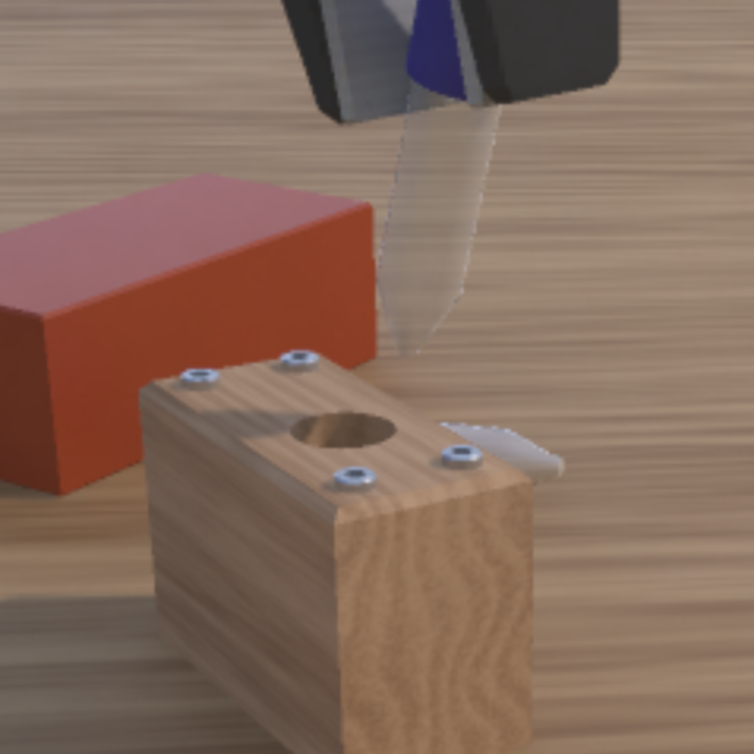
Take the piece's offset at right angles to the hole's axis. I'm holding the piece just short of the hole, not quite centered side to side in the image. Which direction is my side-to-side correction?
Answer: Leftward.

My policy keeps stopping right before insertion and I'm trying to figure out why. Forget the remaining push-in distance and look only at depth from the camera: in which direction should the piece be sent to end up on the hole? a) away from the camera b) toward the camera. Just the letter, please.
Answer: b

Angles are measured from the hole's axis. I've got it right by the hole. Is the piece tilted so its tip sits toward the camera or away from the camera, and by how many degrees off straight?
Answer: Tip away from the camera, 12.4°

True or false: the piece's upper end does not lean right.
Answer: false

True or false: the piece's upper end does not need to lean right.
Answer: true
